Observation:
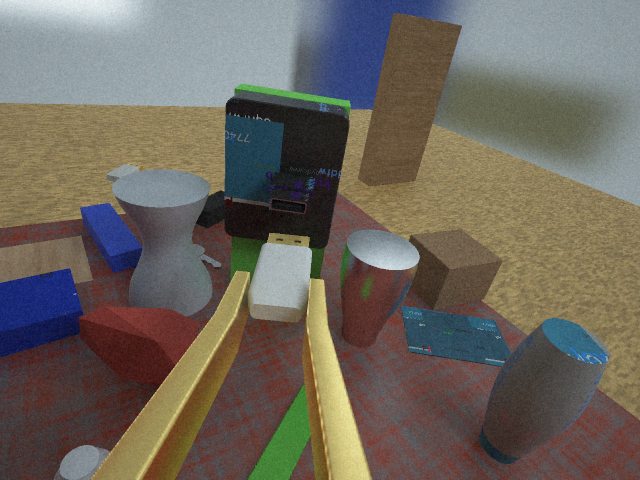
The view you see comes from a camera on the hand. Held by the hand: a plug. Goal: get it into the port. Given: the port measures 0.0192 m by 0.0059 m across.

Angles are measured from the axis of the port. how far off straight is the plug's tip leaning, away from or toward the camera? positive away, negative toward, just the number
-2.0°
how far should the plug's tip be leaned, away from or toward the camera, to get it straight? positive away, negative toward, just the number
+2.0°
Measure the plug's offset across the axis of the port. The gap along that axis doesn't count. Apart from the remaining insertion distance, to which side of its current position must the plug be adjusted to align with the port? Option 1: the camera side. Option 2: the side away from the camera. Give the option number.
2
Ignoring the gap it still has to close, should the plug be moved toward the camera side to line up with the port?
No
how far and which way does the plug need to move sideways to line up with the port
4 mm left
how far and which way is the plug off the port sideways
4 mm right
